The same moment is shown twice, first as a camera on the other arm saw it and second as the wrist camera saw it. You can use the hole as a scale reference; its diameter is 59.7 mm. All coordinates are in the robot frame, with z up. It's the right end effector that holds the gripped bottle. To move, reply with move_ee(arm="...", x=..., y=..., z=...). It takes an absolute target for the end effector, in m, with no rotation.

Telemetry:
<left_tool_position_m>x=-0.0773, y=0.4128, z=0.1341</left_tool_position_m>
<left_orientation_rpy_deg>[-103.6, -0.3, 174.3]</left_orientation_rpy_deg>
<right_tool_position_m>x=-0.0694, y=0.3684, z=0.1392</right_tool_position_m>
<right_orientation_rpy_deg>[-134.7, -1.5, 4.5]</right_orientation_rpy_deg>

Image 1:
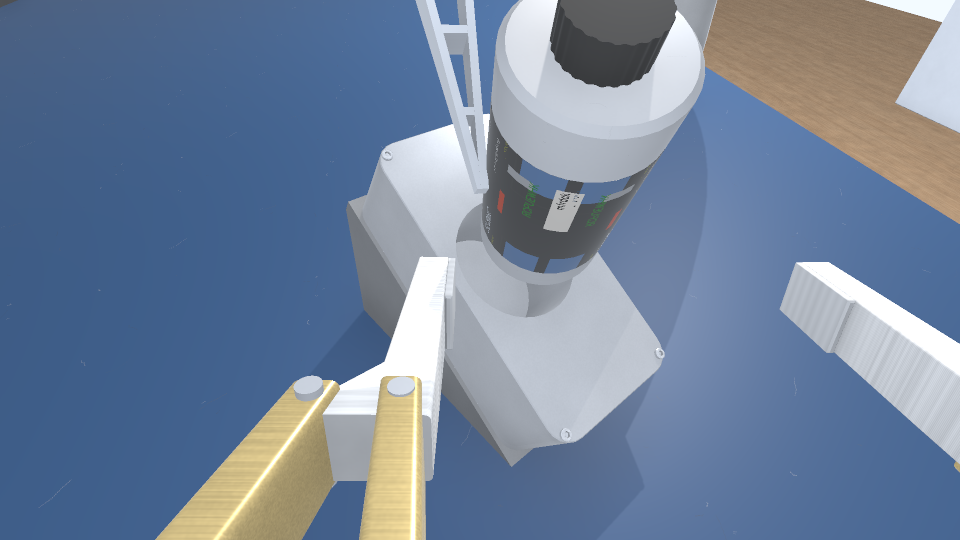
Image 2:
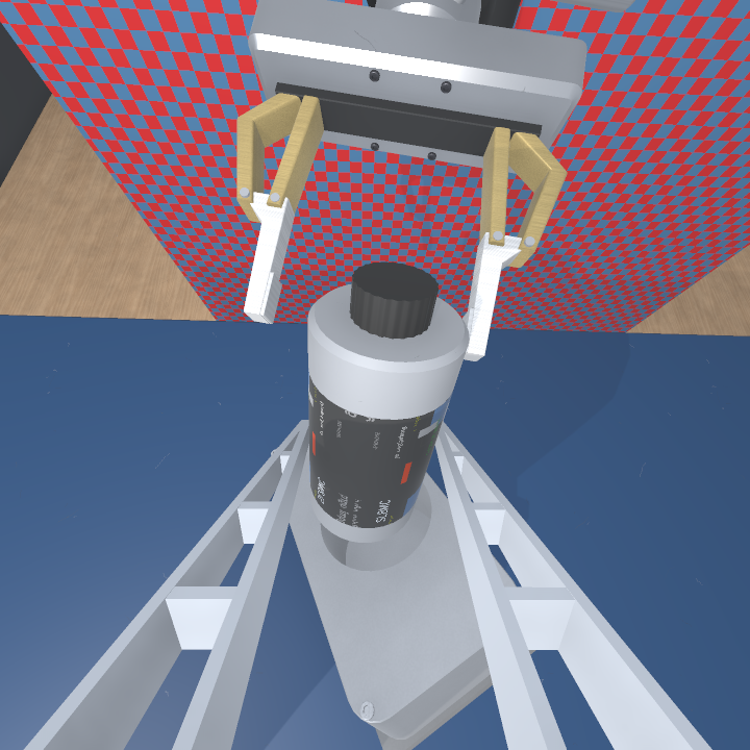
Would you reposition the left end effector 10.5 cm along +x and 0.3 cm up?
move_ee(arm="left", x=0.0277, y=0.4128, z=0.1371)
